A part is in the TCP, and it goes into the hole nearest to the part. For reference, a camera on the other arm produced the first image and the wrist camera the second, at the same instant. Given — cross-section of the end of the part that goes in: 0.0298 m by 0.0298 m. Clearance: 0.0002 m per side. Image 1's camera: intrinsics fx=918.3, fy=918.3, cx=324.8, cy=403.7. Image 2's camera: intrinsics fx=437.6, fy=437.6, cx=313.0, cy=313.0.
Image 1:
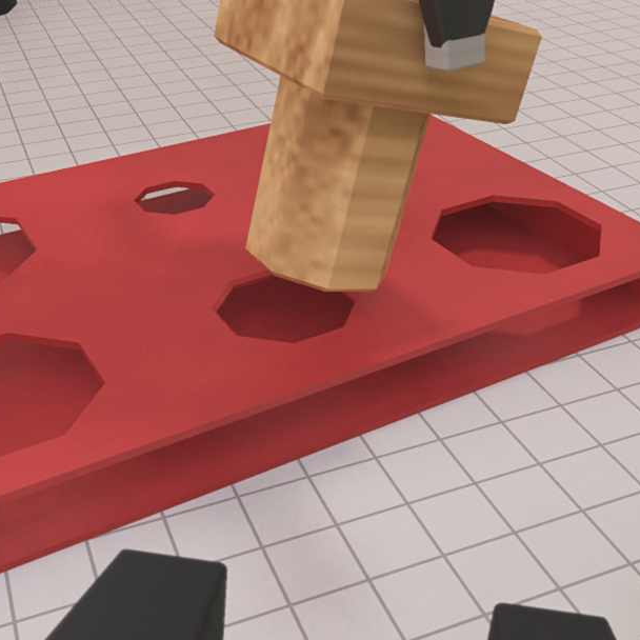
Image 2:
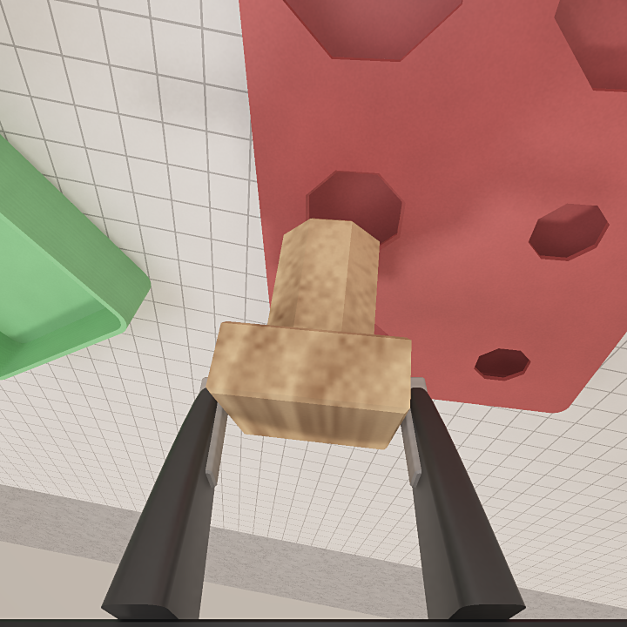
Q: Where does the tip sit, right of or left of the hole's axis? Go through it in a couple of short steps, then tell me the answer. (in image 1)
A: Tip at (316, 266), hole at (286, 302)
Gap along the axis ≈ 10.8 mm
Pushed straight in, it lands at (317, 308)
Its miss has a component of 30.7 px right
Scale that way ≈ 4.35 px/mm
Offset = 30.7 / 4.35 = 7.1 mm
Answer: right
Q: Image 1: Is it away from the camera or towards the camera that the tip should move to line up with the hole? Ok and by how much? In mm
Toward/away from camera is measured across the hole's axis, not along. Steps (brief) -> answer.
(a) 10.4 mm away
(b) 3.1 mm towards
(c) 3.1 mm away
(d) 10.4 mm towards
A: Image 1: tip at (316, 266), hole at (286, 302)
Image 2: tip at (331, 247), hole at (353, 216)
Let g be the gap along the axis, d the offset away from image 1's camera, and s the offset to the right in image 1
s ≈ 7.1 mm
In image 1 it looks 7.7 mm out along the axis: 0.86 g + 0.51 d - 0.01 s = 7.7
In image 2 it looks -5.7 mm across the axis (right is positive): 0.91 d - 0.41 s = -5.7
Solving: g = 10.9 mm, d = -3.1 mm
Answer: c
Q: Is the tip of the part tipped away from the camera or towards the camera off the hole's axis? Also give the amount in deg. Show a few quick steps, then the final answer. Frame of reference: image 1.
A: If it were straight, the part would be seen about 61° from end-on
It's seen about 71° from end-on
Its rear end leans 71 - 61 = 10° away from the camera, so its tip points towards the camera
Answer: 10 degrees towards
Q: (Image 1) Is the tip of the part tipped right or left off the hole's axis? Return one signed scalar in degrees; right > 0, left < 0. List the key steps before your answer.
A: Tip at (316, 266)
50 mm back along its center line: (373, 29)
If it were straight, that would be at (309, 30)
The difference has a component of 65.7 px right
At about 5.18 px/mm, that's 65.7 / 5.18 = 12.7 mm
Its rear end leans asin(12.7 / 50) = 15° that way, so its tip points left
Answer: -15
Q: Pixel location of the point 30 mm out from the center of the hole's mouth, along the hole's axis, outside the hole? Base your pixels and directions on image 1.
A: (280, 179)
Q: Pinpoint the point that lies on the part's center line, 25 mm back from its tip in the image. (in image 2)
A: (323, 315)
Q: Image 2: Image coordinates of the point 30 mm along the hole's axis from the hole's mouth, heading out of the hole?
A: (345, 275)
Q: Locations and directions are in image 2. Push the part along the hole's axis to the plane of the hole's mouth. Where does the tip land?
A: (335, 227)
